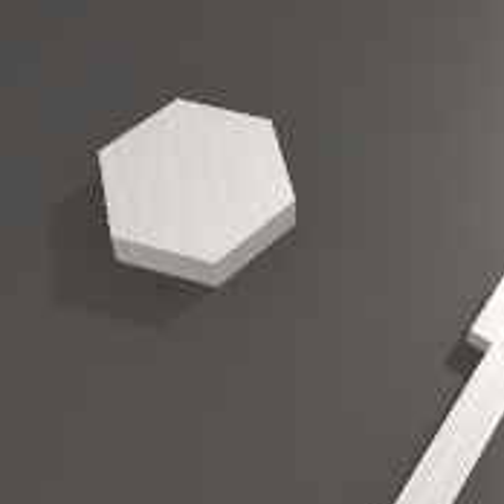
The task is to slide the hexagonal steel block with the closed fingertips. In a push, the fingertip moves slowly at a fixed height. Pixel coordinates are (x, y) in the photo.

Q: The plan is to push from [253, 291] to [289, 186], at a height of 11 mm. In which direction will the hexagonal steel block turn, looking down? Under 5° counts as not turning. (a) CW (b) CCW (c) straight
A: b
